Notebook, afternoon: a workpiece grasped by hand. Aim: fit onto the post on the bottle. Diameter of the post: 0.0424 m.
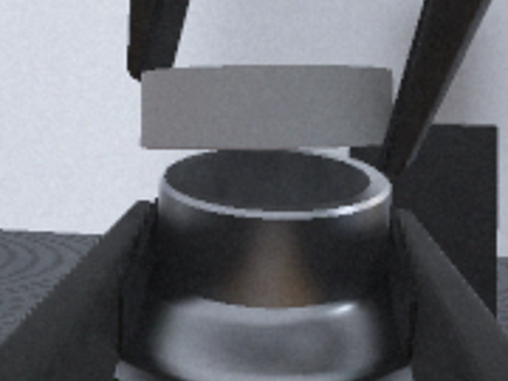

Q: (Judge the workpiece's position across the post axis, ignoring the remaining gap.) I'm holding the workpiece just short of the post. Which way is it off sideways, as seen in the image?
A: Left.
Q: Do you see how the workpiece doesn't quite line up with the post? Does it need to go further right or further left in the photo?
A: It needs to go further right.
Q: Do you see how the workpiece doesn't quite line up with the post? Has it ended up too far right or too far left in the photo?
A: It's ended up too far left.
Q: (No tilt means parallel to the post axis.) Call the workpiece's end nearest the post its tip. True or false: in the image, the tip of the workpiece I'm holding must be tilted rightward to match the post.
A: False
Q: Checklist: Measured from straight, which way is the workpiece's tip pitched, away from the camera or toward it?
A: The tip is pitched 12° toward the camera.
